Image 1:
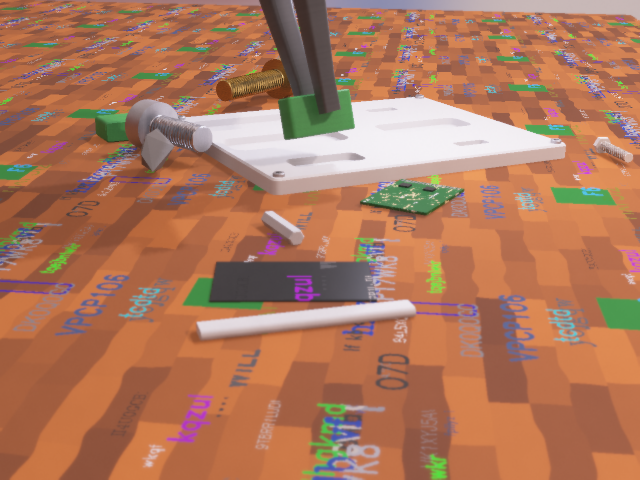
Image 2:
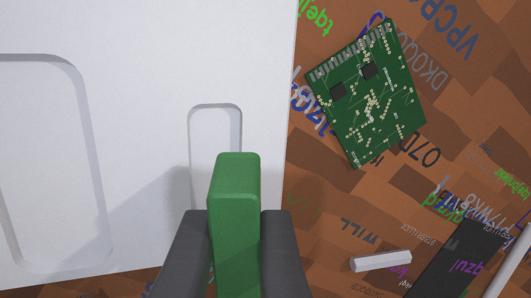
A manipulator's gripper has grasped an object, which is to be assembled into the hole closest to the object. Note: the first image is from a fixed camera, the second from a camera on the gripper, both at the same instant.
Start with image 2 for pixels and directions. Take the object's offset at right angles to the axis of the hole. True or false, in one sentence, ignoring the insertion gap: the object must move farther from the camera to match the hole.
False, it must not move farther from the camera.
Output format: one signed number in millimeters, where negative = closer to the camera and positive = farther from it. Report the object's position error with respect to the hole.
8
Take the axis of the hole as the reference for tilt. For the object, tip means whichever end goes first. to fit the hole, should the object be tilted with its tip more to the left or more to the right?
left
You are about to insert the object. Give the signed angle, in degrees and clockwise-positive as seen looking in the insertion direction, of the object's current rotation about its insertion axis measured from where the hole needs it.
-3°
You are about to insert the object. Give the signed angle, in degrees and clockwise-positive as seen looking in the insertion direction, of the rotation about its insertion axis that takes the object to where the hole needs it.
+3°
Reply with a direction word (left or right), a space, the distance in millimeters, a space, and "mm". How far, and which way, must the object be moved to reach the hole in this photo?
left 4 mm
